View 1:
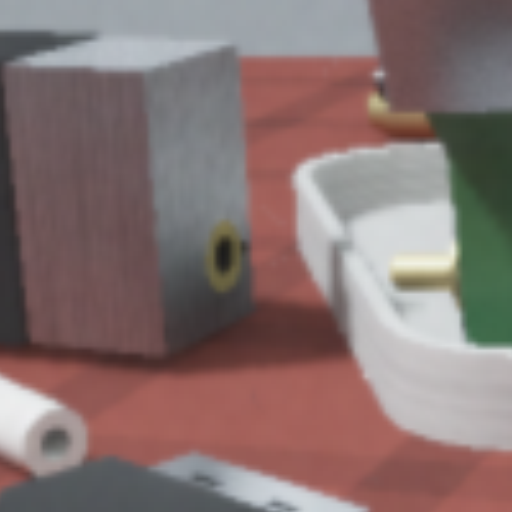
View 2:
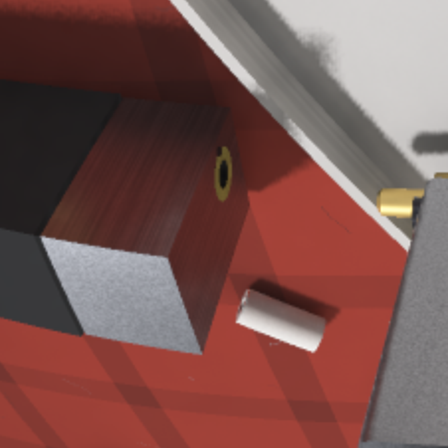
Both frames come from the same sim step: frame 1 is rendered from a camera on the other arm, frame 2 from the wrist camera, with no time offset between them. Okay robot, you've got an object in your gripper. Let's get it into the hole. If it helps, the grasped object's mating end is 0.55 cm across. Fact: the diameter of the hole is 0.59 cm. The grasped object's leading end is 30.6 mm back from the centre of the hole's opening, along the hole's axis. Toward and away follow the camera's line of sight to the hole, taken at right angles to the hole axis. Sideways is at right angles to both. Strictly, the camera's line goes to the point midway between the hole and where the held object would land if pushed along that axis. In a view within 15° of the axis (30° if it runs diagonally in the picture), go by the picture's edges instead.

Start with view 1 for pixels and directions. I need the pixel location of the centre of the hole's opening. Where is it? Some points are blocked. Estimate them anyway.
[224, 255]
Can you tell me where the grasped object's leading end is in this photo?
[394, 272]
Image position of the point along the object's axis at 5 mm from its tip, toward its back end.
[426, 272]
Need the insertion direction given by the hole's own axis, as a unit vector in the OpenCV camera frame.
[-0.90, -0.13, 0.41]
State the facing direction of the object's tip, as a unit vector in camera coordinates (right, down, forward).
[-0.92, -0.05, 0.38]
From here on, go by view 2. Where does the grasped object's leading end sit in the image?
[378, 201]
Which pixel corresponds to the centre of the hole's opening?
[223, 173]
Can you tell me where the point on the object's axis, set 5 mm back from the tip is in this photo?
[404, 202]
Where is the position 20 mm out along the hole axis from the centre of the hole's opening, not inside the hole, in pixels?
[322, 181]
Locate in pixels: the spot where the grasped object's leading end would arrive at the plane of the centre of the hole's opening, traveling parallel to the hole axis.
[225, 190]
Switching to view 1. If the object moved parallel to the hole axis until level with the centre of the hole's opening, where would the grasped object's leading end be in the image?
[211, 257]
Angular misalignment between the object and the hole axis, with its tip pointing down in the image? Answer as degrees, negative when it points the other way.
4
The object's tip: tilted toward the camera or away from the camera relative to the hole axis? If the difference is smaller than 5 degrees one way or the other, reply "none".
none
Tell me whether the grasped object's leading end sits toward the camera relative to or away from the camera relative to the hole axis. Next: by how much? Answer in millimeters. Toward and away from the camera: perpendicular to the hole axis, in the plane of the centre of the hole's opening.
3.9 mm toward
